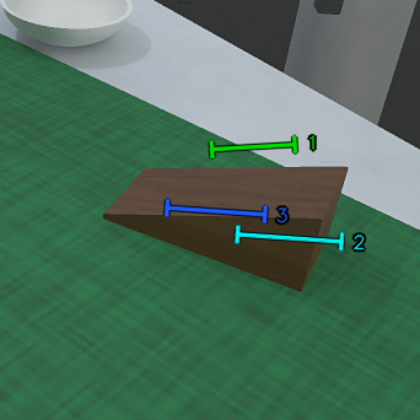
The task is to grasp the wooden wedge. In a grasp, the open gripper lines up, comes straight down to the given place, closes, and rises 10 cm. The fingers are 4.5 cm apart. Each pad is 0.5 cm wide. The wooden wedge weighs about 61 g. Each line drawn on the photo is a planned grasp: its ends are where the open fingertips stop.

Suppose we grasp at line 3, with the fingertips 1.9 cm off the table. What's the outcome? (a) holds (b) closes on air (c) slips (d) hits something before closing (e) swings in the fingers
d
